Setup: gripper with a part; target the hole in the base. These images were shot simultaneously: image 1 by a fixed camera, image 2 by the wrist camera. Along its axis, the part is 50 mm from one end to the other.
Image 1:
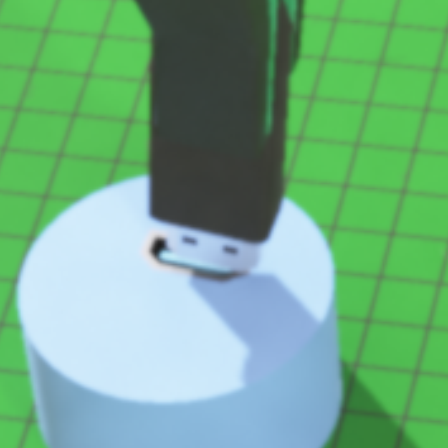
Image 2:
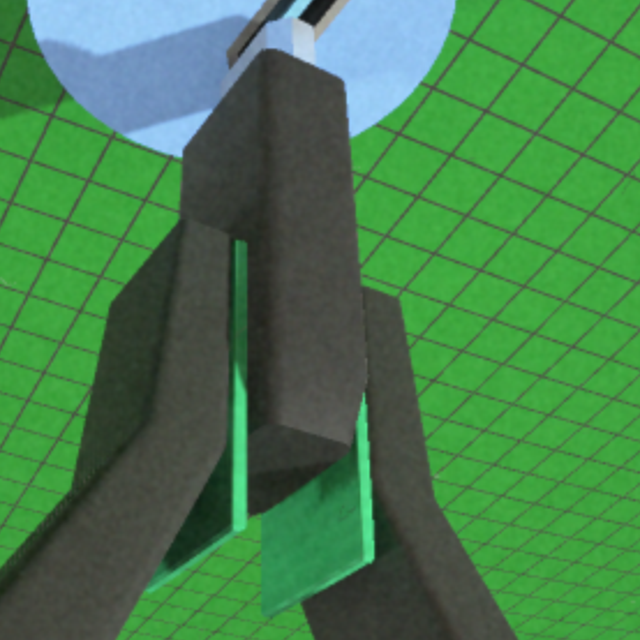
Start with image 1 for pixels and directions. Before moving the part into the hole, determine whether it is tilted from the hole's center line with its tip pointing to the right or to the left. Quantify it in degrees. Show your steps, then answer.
Tip at (213, 255)
20 mm back along its center line: (217, 155)
If it were straight, that would be at (202, 155)
The difference has a component of 14.7 px to the right
At about 7.02 px/mm, that's 14.7 / 7.02 = 2.1 mm
Its rear end leans asin(2.1 / 20) = 6° that way, so its tip points to the left
Answer: Left, 6°
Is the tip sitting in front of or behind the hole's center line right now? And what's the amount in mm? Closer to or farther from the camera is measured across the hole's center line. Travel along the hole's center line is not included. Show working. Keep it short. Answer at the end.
Image 1: tip at (213, 255), hole at (196, 257)
Image 2: tip at (261, 59), hole at (282, 32)
Let g be the gap along the axis, d the offset away from image 1's camera, and s the offset to the right in image 1
s ≈ 2.5 mm
In image 1 it looks 0.1 mm out along the axis: 0.71 g + 0.71 d = 0.1
In image 2 it looks -2.6 mm across the axis (right is positive): 0.97 d - 0.26 s = -2.6
Solving: g = 2.2 mm, d = -2.0 mm
Answer: In front, 2.0 mm
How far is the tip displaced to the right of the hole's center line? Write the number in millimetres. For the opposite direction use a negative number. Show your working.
Tip at (213, 255), hole at (196, 257)
Gap along the axis ≈ 2.1 mm
Pushed straight in, it lands at (214, 265)
Its miss has a component of 17.0 px to the right
Scale that way ≈ 6.78 px/mm
Offset = 17.0 / 6.78 = 2.5 mm
Answer: 2.5
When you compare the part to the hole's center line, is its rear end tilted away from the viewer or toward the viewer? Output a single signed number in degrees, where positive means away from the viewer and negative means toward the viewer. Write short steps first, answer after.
Tip at (213, 255)
20 mm back along its center line: (217, 155)
If it were straight, that would be at (202, 155)
The difference has a component of 1.4 px toward the viewer
At about 4.93 px/mm, that's 1.4 / 4.93 = 0.3 mm
Its rear end leans asin(0.3 / 20) = 1° that way, so its tip points away from the viewer
Answer: -1
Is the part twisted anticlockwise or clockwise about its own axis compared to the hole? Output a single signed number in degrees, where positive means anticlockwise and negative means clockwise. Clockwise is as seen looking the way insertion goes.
3
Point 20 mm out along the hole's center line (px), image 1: (185, 158)
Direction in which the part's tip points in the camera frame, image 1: [-0.04, 0.57, 0.82]
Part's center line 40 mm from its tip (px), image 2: (262, 371)
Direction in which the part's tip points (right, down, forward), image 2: [0.01, -0.75, 0.66]
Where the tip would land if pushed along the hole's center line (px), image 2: (260, 48)
